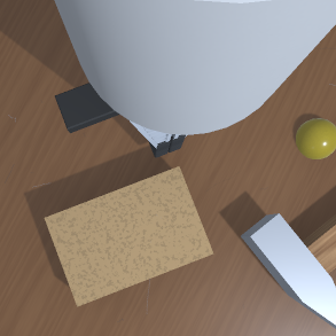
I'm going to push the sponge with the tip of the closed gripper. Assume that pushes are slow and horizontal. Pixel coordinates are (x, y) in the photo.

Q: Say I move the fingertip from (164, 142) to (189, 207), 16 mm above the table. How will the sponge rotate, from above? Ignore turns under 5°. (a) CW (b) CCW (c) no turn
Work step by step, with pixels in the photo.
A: In the photo, it goes mostly down.
The center of mass is at (129, 235).
The push's line passes right of the center of mass.
Pushing down, right of the center of mass, turns it clockwise.
Answer: a
